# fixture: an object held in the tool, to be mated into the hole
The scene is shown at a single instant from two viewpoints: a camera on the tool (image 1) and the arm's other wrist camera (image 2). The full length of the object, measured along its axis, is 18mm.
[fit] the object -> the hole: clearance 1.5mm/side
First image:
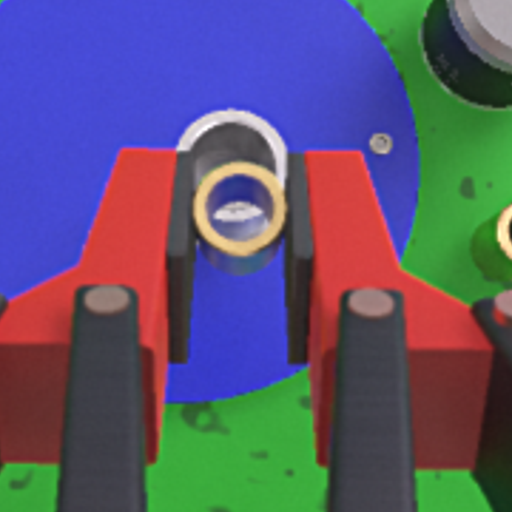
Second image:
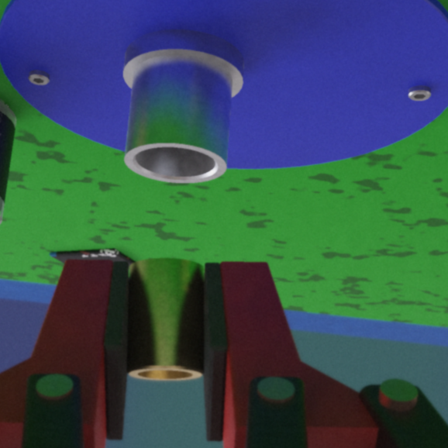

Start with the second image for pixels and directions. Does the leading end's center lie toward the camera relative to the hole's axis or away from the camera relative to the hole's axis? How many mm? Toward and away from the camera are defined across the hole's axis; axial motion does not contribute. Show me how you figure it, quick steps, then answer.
The second image: leading end at (166, 268), hole at (175, 164)
The first image: leading end at (239, 232), hole at (231, 164)
Let g be the gap along the axis, d the offset away from the second image's camera, and s the offset to the right in the second image
s ≈ 0.1 mm
In the second image it looks 17.2 mm out along the axis: 0.93 g + 0.38 d = 17.2
In the first image it looks -9.1 mm out along the axis: 0.26 g + 0.94 d - 0.22 s = -9.1
Solving: g = 25.3 mm, d = -16.7 mm
=> Toward, 16.7 mm
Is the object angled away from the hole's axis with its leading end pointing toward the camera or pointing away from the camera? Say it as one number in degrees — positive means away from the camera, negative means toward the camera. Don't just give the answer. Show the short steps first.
If it were straight, the object would be seen about 75° from end-on
It's seen about 74° from end-on
Its rear end leans 75 - 74 = 1° toward the camera, so its leading end points away from the camera
=> 1
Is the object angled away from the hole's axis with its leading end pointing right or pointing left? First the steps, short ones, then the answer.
Leading end at (166, 268)
10 mm back along its center line: (165, 328)
If it were straight, that would be at (161, 327)
The difference has a component of 4.6 px right
At about 6.19 px/mm, that's 4.6 / 6.19 = 0.7 mm
Its rear end leans asin(0.7 / 10) = 4° that way, so its leading end points left
=> Left
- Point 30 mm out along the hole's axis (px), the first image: (246, 112)
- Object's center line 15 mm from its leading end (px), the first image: (239, 211)
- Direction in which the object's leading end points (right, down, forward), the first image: [0.01, 0.27, 0.96]
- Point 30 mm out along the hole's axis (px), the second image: (161, 317)
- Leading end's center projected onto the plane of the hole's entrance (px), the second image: (179, 127)
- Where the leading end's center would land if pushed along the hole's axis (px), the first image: (227, 261)
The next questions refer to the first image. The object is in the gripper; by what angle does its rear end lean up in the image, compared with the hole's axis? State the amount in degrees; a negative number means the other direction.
0
